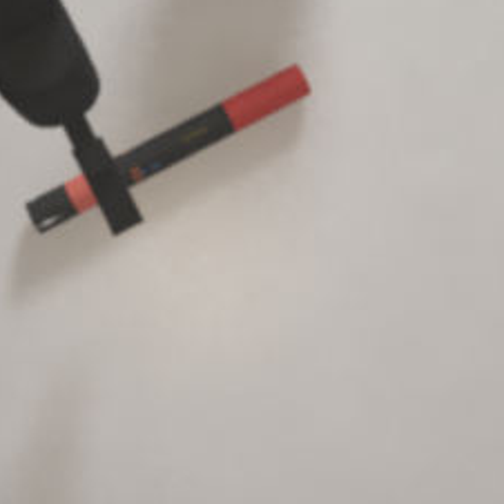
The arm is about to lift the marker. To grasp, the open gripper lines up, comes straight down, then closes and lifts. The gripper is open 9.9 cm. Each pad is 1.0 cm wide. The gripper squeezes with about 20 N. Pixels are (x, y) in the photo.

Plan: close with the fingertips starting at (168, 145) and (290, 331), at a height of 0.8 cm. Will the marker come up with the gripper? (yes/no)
no
